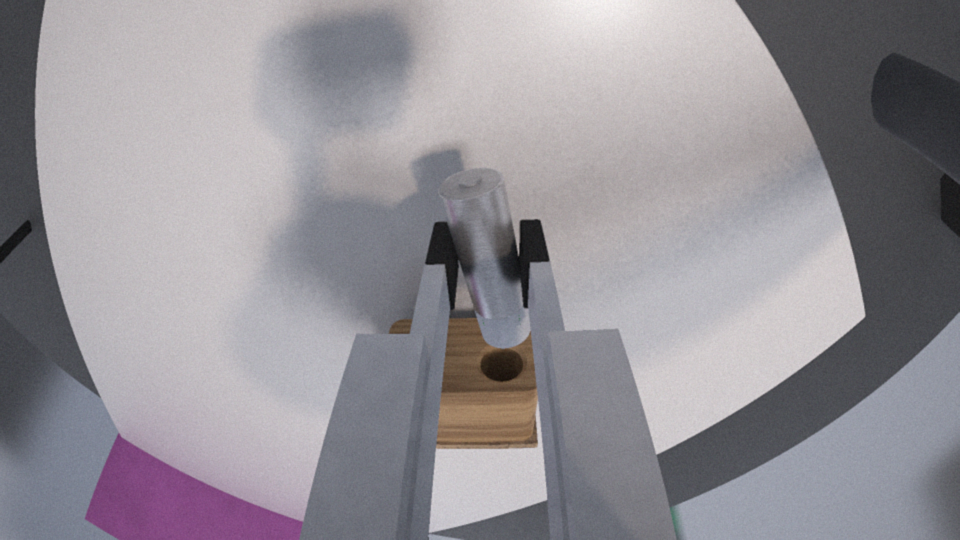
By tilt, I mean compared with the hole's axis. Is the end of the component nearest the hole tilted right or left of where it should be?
right
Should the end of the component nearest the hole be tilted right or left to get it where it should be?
left
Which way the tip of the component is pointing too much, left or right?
It points too much to the right.
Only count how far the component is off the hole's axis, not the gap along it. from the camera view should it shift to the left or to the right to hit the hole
to the left
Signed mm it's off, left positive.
-2.1 mm
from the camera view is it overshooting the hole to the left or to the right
to the right
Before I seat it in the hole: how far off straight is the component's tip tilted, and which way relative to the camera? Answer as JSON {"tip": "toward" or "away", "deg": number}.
{"tip": "away", "deg": 2}
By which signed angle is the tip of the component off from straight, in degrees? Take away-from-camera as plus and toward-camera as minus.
+2°
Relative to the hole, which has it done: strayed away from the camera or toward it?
toward
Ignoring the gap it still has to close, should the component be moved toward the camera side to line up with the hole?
No
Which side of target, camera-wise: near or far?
Near.
